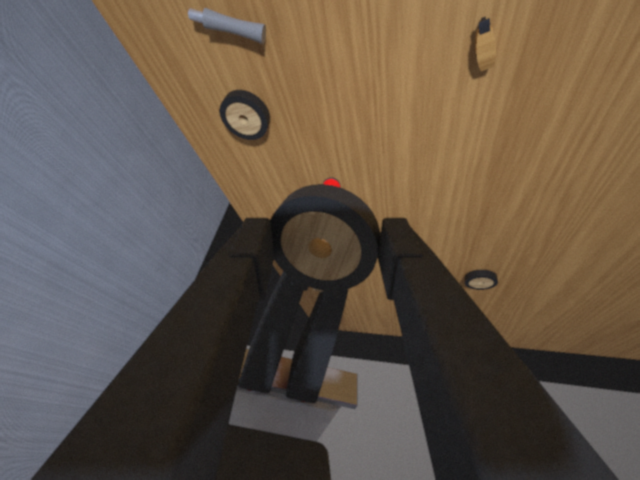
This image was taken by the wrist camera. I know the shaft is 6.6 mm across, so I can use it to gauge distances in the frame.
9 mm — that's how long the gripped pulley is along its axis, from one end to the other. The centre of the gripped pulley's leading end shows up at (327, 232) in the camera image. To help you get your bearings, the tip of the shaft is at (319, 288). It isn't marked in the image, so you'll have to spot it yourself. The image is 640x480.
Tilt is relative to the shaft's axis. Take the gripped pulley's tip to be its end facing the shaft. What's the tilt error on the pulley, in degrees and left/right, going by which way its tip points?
10° right

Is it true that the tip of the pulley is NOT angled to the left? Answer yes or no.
yes

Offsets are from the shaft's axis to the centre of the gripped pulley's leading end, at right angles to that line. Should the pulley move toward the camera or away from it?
away

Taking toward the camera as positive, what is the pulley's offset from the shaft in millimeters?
30.2 mm

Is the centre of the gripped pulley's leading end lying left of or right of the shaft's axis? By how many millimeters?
Right, 0.5 mm

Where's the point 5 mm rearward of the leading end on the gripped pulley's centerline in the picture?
(323, 241)

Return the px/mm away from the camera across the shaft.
1.8

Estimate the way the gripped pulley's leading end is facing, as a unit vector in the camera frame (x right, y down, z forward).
[0.24, -0.56, 0.80]

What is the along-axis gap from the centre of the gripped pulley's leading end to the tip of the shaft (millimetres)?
4.9 mm

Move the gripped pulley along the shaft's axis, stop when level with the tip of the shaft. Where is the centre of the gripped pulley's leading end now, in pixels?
(328, 225)
